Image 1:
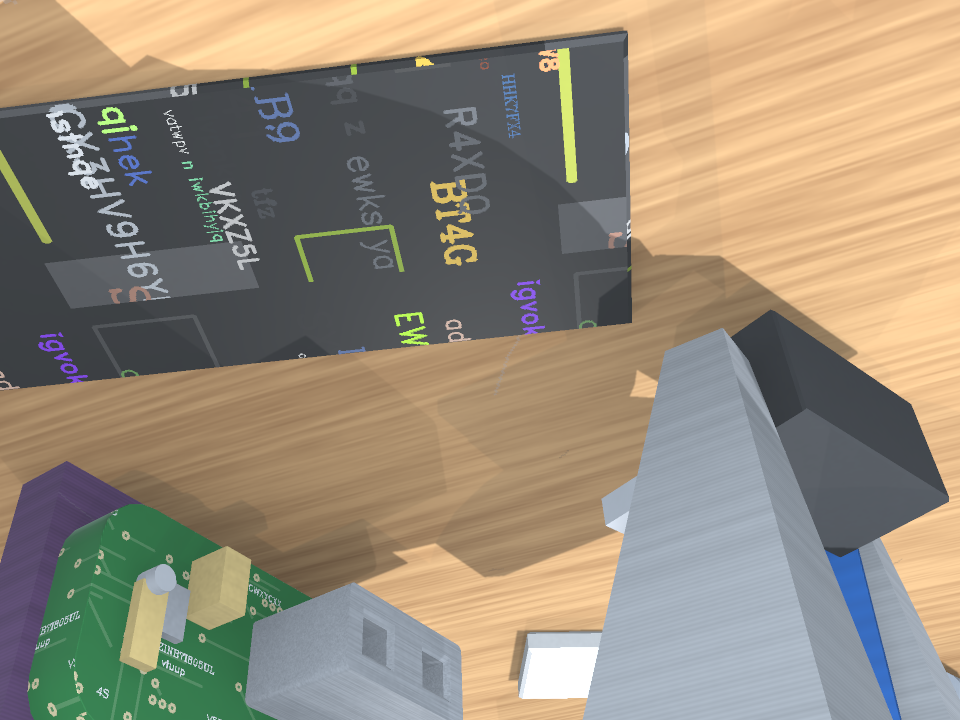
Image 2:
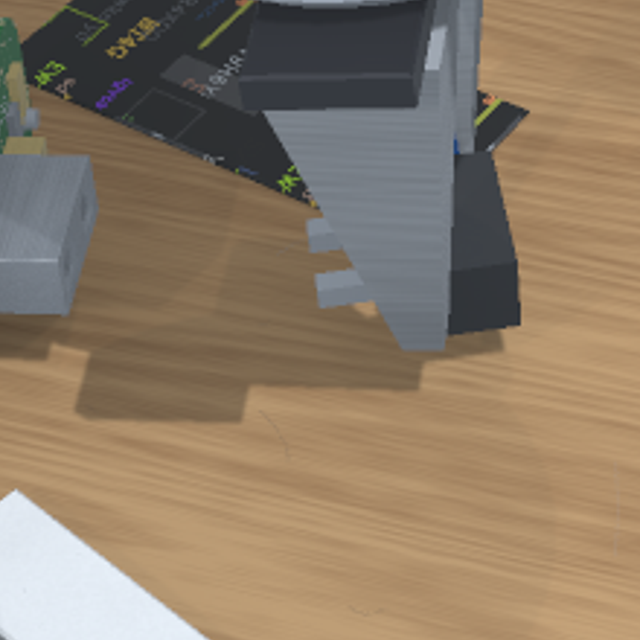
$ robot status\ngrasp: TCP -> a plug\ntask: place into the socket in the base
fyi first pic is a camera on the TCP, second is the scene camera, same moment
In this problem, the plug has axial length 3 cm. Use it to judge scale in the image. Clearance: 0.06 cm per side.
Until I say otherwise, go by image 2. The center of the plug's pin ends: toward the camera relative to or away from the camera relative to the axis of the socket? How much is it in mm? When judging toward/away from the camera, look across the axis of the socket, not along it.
3.1 mm away
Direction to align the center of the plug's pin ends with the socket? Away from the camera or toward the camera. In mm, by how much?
3.1 mm toward
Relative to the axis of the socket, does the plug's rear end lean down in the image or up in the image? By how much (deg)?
9 deg up
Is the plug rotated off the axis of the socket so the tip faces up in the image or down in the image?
Down
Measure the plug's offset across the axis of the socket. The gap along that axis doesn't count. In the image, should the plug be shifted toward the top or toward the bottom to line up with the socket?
Toward the top
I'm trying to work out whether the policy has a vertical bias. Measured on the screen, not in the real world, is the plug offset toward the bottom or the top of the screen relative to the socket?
Bottom
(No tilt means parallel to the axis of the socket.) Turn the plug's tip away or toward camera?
away
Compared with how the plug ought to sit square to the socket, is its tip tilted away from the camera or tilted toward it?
Toward it
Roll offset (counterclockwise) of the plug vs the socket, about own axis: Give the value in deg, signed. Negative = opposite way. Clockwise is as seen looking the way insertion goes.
0
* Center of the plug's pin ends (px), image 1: x=650, y=533
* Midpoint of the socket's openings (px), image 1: x=408, y=656
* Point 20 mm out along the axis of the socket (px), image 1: x=541, y=608
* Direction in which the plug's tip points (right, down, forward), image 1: [-0.65, 0.53, 0.55]
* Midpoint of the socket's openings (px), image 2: x=78, y=234
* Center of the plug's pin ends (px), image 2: x=312, y=263
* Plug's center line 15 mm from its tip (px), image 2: x=411, y=249
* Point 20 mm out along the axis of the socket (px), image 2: x=208, y=238
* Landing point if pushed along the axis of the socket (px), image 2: x=82, y=256
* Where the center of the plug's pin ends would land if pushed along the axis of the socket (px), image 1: x=409, y=624
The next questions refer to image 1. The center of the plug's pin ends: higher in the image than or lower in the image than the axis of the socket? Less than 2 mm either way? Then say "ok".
Higher
